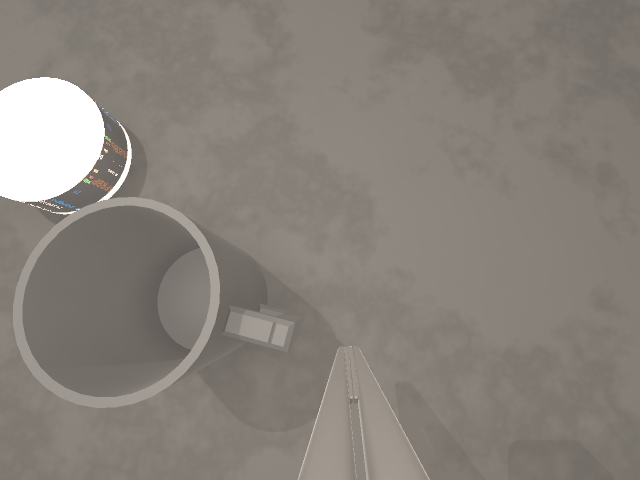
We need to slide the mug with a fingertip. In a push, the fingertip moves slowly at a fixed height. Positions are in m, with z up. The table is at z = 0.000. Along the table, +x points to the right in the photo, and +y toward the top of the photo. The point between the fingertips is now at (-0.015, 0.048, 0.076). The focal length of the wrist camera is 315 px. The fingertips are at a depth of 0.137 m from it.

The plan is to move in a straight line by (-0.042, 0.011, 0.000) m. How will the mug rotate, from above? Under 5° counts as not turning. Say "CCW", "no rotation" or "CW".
no rotation
